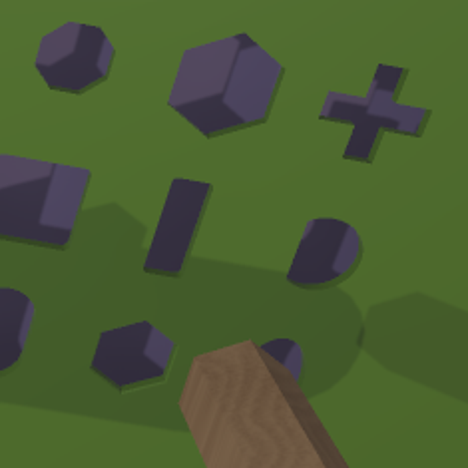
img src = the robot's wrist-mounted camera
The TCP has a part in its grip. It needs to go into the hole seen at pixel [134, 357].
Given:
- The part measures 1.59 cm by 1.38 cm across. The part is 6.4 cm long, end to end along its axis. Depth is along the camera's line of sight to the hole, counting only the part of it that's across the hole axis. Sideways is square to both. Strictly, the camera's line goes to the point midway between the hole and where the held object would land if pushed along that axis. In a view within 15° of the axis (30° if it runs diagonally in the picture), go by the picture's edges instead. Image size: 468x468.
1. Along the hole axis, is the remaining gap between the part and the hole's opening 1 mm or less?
no
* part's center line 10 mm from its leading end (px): (260, 437)
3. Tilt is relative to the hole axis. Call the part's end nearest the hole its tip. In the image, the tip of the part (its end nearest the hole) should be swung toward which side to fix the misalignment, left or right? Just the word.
right
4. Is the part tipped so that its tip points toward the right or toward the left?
Its tip points toward the left.
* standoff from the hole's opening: 37.4 mm
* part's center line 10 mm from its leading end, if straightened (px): (256, 438)
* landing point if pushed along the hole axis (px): (159, 225)
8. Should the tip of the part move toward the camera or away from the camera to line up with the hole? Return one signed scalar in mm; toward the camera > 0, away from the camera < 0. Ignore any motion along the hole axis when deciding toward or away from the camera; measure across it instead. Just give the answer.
-25.5
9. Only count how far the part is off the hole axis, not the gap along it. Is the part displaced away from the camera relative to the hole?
No
